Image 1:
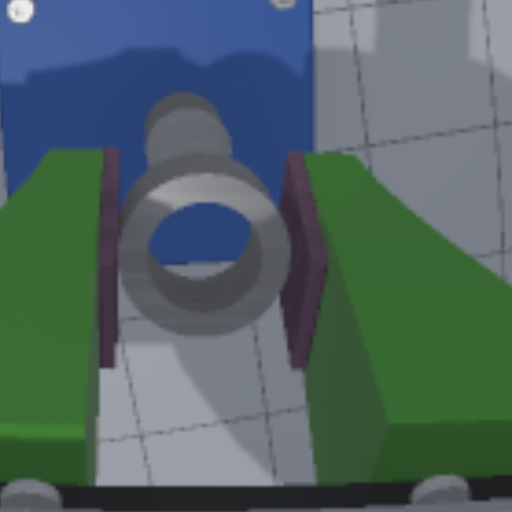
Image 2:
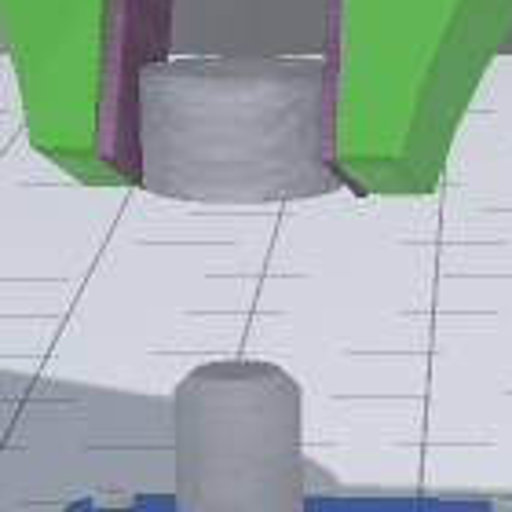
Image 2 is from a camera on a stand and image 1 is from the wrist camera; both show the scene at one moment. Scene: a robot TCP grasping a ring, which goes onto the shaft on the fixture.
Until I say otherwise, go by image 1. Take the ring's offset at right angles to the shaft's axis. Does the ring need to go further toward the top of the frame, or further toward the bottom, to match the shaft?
Further toward the top

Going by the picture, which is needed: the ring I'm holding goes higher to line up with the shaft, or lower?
higher
